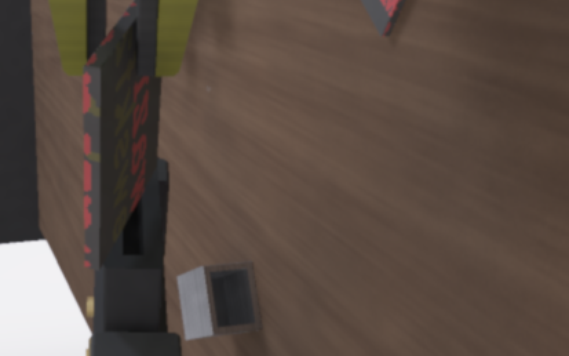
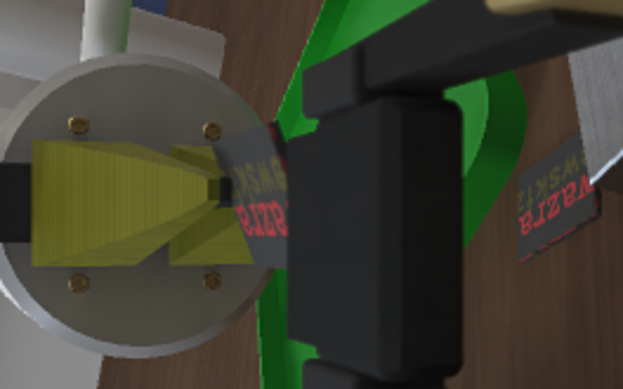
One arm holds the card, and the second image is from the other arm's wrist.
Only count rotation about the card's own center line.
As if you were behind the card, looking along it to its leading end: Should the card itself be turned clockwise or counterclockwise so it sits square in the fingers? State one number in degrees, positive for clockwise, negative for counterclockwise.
-21

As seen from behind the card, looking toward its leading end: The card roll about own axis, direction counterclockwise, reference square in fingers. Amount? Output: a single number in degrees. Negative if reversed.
-21
